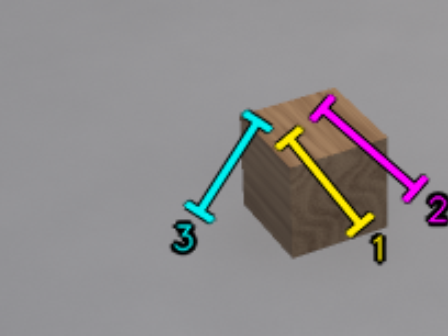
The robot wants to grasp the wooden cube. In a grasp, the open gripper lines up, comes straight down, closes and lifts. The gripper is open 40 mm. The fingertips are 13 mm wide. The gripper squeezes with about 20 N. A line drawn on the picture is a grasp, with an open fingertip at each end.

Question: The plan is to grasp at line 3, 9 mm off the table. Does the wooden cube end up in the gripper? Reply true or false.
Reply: false
